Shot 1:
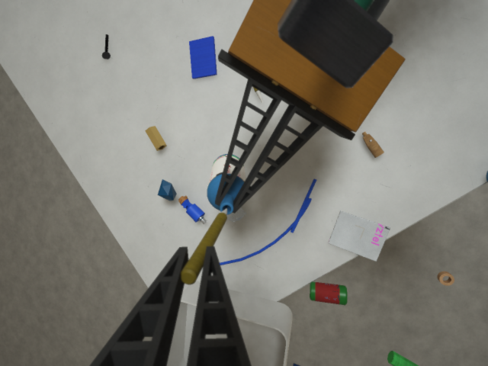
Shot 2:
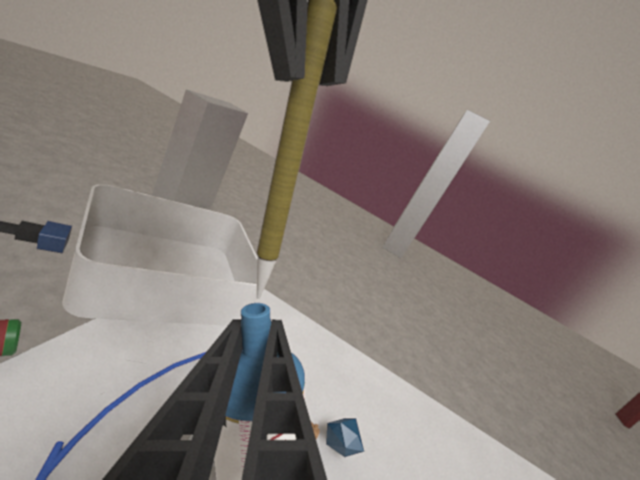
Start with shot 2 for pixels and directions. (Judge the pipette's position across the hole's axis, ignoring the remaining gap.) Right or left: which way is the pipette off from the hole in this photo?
It's off to the right.

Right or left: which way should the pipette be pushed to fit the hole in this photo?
It should be pushed to the left.

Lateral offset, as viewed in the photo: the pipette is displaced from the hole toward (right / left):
Right

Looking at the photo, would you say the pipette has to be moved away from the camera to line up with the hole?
Yes

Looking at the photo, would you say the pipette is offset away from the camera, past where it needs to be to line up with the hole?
No

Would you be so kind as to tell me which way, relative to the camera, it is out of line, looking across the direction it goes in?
Toward the camera

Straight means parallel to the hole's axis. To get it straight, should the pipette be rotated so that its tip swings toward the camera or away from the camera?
Toward the camera

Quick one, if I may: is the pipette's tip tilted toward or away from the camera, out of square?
Away

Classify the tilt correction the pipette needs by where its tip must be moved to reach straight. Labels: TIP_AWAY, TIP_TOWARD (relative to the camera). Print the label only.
TIP_TOWARD

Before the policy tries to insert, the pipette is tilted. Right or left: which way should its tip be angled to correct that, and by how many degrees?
Right, 12 degrees
